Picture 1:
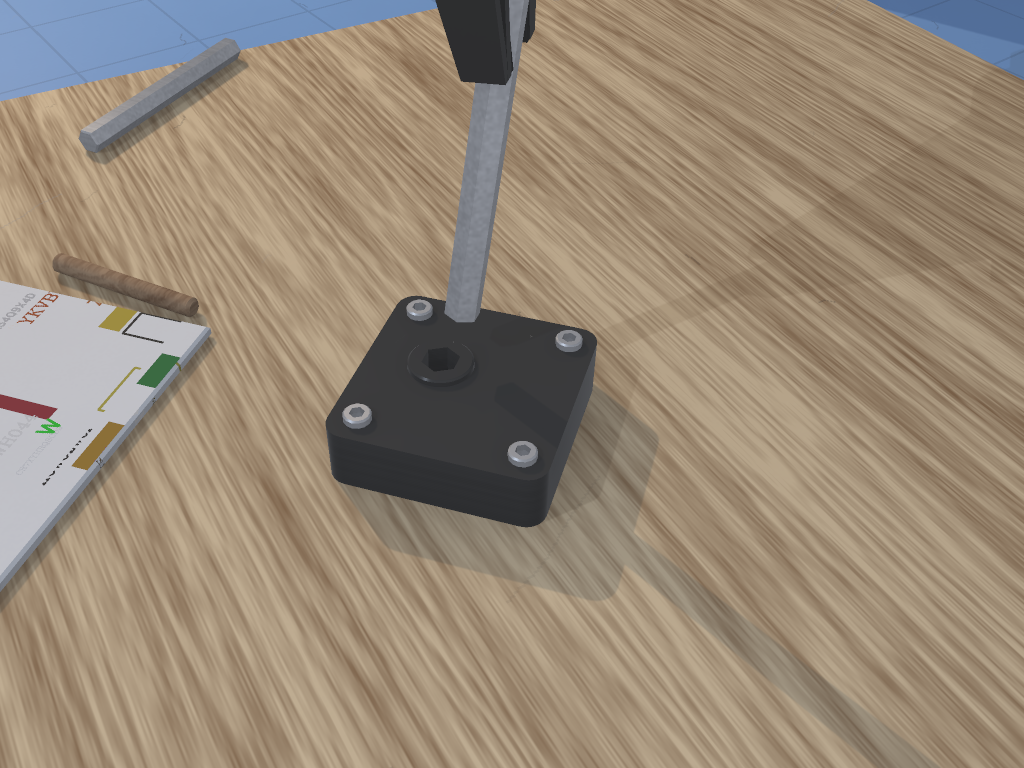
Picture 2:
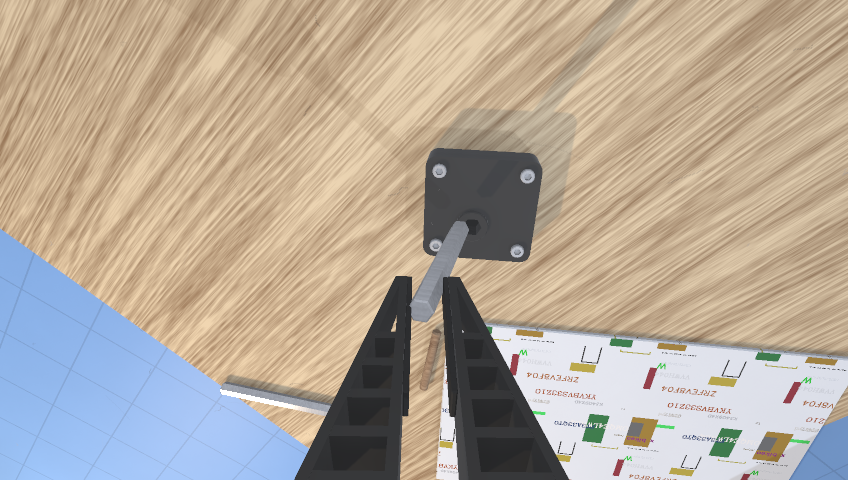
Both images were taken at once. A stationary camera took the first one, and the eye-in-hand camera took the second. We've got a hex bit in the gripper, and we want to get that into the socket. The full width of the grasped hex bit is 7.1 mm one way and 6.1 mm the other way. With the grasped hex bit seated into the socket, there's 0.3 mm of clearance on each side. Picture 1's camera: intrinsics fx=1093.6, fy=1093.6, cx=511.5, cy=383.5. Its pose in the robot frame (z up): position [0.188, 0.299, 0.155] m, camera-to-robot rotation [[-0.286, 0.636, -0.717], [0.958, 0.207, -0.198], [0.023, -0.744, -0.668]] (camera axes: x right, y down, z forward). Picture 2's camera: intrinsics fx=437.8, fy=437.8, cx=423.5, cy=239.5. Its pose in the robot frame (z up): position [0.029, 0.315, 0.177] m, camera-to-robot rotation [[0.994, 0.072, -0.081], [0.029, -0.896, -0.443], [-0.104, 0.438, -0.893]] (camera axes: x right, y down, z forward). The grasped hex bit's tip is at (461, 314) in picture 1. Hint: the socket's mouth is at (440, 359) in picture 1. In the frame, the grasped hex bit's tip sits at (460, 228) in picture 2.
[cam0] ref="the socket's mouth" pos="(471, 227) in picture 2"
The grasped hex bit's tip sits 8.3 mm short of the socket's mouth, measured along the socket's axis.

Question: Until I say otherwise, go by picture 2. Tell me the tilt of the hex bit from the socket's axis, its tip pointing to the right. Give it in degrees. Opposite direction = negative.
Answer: 7

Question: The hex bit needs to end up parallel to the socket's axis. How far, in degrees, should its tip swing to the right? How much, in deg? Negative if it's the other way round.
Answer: -7

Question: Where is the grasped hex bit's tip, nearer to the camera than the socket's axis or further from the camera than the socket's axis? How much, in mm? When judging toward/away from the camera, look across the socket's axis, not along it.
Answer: 3.0 mm nearer

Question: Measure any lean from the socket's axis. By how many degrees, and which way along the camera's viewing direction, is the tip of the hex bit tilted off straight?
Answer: 6° away from the camera

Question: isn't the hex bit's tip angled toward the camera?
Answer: no
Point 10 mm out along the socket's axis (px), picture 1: (439, 319)
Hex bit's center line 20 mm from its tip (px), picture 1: (475, 223)
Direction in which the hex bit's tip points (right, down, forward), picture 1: [-0.15, 0.80, 0.59]
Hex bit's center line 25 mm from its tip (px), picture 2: (448, 252)
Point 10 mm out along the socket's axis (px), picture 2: (471, 237)
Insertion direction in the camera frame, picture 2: [0.10, -0.44, 0.89]
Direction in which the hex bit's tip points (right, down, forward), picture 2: [0.23, -0.34, 0.91]
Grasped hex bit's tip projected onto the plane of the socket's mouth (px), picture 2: (460, 219)
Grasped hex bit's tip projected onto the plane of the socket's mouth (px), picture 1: (462, 347)
